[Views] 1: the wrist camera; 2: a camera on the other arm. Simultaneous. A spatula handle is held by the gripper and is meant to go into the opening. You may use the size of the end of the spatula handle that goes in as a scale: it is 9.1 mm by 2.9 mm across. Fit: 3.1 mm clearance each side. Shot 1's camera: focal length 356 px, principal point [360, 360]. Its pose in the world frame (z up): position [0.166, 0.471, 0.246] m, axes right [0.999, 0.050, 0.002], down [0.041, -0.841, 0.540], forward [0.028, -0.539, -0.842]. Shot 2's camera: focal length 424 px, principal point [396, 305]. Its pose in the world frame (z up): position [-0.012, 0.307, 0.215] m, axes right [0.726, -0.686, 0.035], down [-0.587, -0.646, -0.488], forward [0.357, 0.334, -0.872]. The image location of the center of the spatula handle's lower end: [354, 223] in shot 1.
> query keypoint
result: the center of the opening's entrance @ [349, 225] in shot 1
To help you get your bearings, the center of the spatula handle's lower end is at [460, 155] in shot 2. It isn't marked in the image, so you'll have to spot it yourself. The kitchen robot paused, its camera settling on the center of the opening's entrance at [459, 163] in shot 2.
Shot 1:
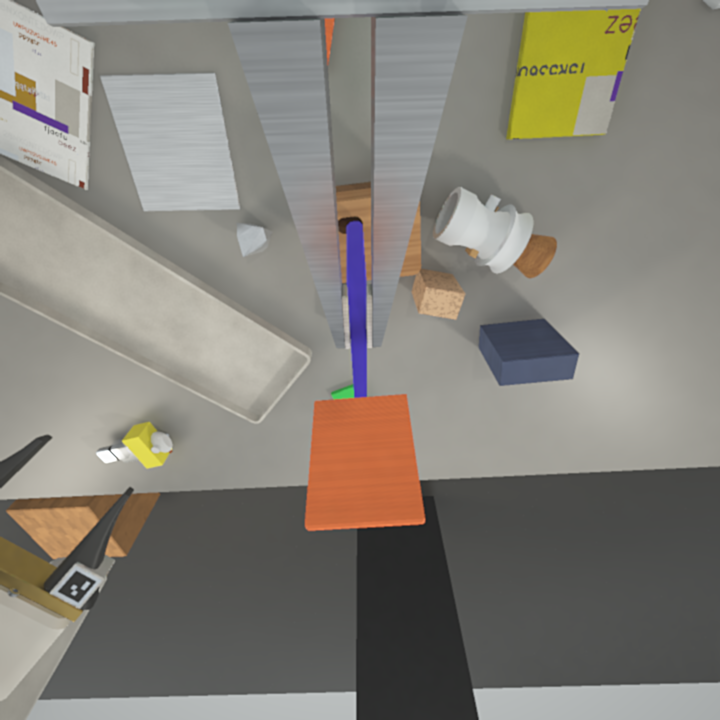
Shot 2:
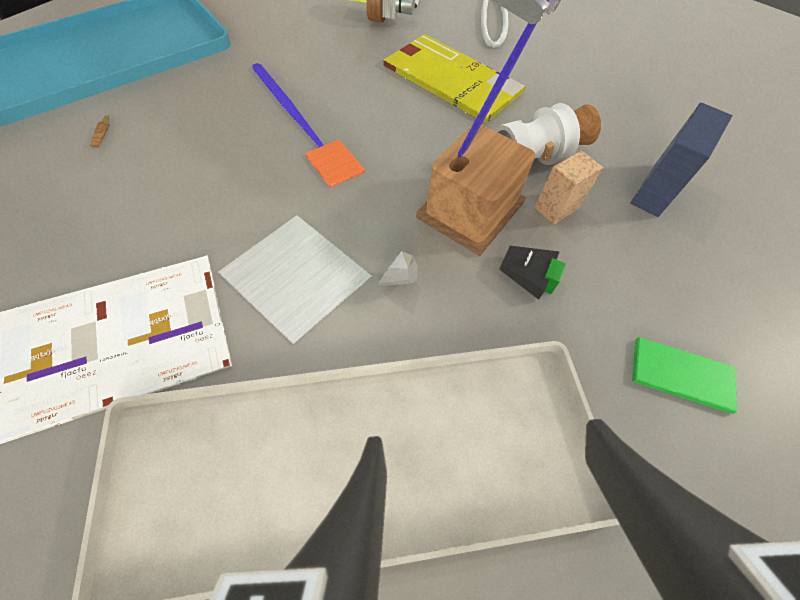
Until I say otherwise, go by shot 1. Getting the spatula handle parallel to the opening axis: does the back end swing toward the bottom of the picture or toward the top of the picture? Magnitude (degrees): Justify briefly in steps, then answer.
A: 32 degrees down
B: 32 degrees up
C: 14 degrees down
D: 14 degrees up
Leading end at [354, 223]
50 mm back along its center line: [356, 271]
If it were straight, that would be at [353, 247]
The difference has a component of 25.8 px toward the bottom of the picture
At about 2.16 px/mm, that's 25.8 / 2.16 = 11.9 mm
Its back end leans asin(11.9 / 50) = 14° that way, so its leading end points toward the top of the picture
So: D

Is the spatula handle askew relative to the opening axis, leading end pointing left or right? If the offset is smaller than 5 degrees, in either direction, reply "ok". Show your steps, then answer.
Leading end at [354, 223]
50 mm back along its center line: [356, 271]
If it were straight, that would be at [353, 247]
The difference has a component of 2.6 px right
At about 2.17 px/mm, that's 2.6 / 2.17 = 1.2 mm
Its back end leans asin(1.2 / 50) = 1° that way, so its leading end points left
So: ok

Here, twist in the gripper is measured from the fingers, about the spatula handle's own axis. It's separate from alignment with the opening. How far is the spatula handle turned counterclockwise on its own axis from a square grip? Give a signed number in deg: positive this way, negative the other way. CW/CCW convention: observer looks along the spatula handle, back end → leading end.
4

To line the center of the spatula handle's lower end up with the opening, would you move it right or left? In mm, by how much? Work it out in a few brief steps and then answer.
Leading end at [354, 223], opening at [349, 225]
Gap along the axis ≈ 3.8 mm
Pushed straight in, it lands at [354, 221]
Its miss has a component of 5.0 px right
Scale that way ≈ 1.73 px/mm
Offset = 5.0 / 1.73 = 2.9 mm
So: Left, 2.9 mm

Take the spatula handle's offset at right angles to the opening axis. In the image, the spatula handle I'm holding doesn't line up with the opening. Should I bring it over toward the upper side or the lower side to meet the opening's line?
lower

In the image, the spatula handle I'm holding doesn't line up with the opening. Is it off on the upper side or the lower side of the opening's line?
upper
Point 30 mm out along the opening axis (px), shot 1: [348, 238]
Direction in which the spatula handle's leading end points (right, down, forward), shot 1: [-0.03, -0.73, 0.69]
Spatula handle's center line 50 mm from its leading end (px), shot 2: [496, 89]
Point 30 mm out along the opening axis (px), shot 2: [467, 122]
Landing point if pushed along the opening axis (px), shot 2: [459, 159]

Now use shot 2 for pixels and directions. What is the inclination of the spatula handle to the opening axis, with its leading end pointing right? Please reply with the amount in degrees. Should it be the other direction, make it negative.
-13
